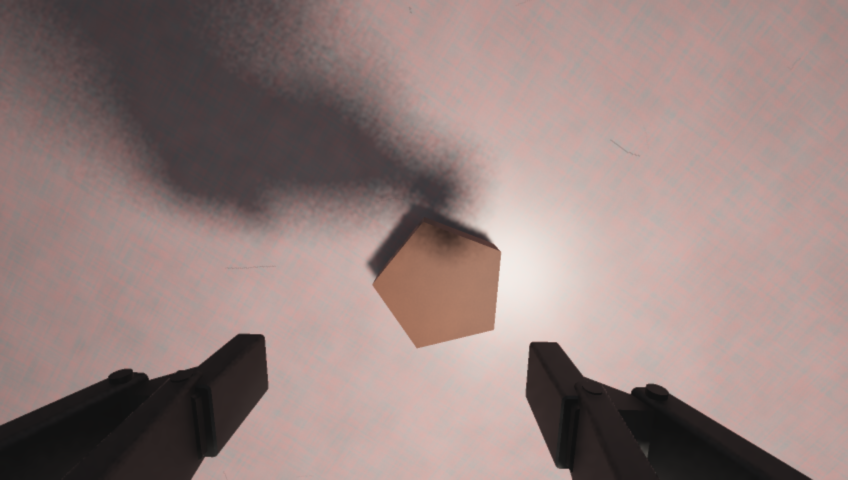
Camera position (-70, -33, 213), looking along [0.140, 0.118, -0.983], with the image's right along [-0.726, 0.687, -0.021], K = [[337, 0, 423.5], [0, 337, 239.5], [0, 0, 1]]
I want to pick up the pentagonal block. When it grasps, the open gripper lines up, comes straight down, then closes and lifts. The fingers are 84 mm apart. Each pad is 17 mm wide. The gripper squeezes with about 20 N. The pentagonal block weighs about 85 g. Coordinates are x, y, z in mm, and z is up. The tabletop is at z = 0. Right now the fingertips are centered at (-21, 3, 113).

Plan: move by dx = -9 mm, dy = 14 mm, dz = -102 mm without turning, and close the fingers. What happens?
It's held firmly, and lifts cleanly.
